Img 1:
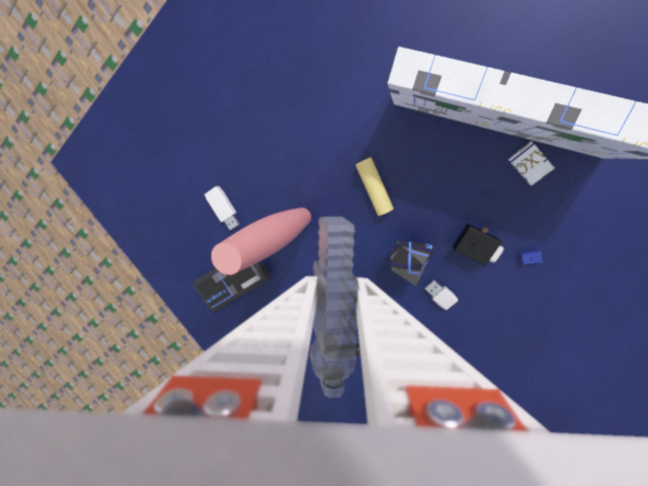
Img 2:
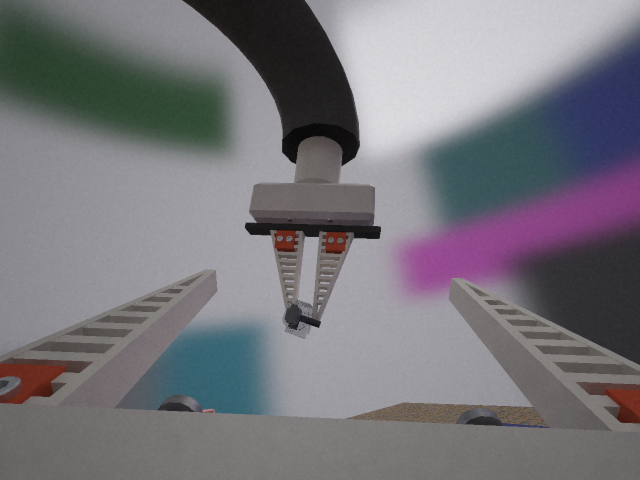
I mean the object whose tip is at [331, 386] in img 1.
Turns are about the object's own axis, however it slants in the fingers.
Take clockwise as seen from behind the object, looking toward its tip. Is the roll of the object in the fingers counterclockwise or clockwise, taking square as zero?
counterclockwise

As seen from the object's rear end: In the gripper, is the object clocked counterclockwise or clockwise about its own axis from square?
counterclockwise

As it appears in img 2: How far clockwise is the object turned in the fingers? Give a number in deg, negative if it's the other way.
14.4
